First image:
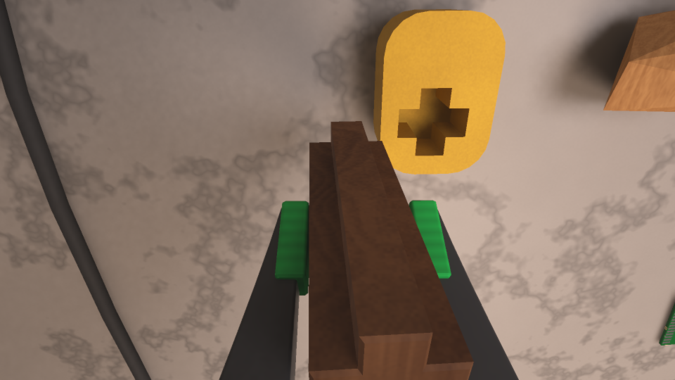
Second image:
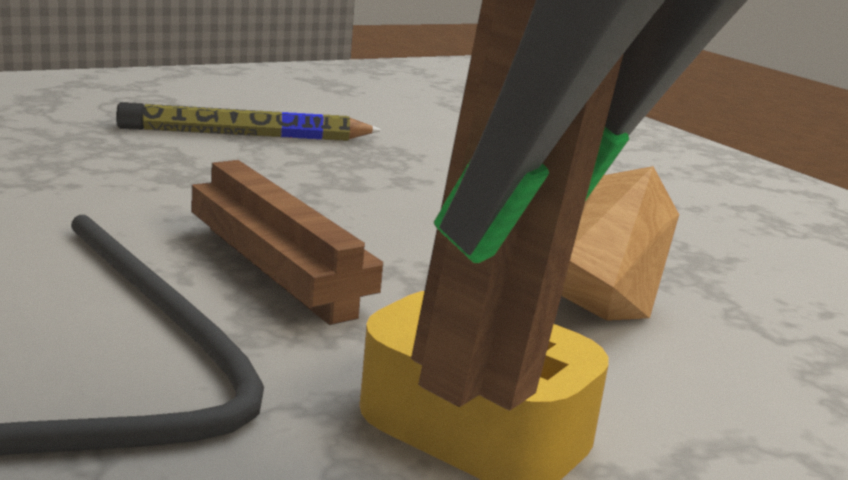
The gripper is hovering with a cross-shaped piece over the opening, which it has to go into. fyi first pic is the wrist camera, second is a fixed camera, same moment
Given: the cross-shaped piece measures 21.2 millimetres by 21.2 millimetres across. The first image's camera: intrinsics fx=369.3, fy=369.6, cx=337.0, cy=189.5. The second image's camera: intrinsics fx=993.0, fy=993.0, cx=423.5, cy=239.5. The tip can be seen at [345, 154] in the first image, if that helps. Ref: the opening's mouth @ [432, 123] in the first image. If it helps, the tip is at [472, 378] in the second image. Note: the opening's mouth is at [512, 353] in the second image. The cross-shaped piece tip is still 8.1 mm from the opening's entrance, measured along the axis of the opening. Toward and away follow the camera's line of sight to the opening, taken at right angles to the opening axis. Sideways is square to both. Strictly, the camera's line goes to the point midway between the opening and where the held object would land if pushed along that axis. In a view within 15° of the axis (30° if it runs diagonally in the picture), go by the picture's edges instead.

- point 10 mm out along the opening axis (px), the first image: [441, 133]
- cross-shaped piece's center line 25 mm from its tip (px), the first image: [354, 199]
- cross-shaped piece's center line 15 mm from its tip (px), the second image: [489, 303]
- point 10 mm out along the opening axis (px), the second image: [518, 309]
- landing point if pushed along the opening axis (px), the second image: [466, 417]
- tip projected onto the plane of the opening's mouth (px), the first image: [344, 145]

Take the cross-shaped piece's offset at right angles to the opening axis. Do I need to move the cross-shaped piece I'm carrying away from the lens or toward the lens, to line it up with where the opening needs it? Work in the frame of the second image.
I need to move it away from the lens.

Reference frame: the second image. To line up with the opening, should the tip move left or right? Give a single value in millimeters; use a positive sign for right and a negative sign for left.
7

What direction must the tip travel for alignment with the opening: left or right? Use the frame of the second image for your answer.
right

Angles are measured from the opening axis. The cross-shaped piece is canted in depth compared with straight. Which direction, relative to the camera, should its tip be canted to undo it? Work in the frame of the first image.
Away from the camera

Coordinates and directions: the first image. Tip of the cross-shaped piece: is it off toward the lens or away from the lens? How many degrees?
Toward the lens, 5°
